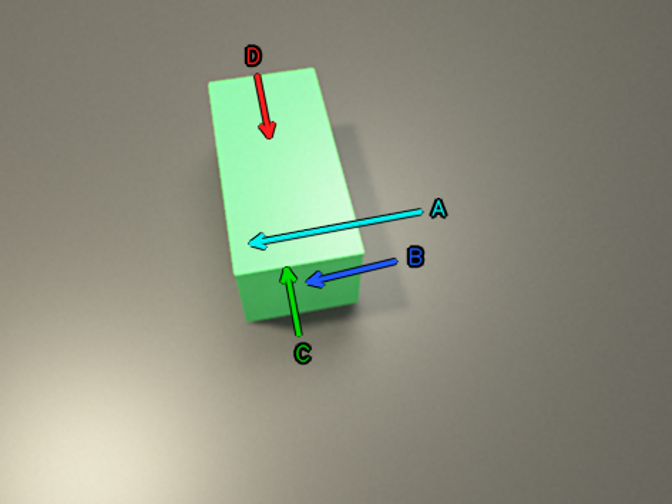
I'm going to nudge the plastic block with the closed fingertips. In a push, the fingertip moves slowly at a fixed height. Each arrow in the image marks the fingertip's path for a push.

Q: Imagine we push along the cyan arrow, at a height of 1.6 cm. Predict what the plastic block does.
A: It slides, and turns clockwise by about 50° (seen from above).
